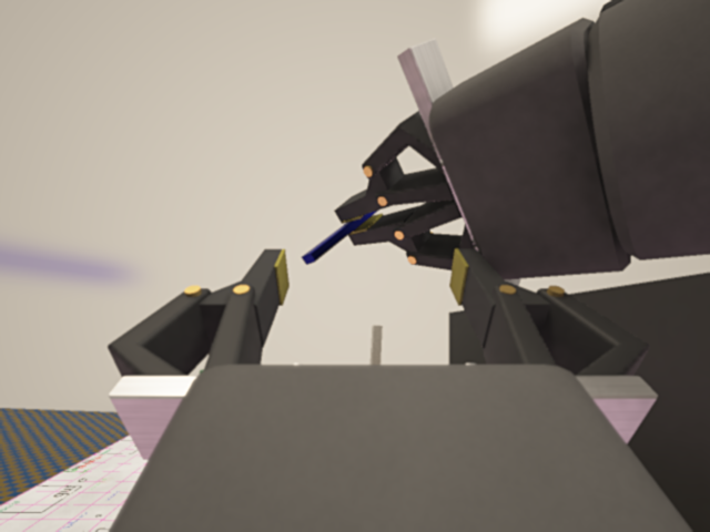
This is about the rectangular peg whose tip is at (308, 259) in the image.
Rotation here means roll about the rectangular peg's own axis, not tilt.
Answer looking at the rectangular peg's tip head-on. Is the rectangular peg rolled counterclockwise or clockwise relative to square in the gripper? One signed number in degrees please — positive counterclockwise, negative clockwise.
6
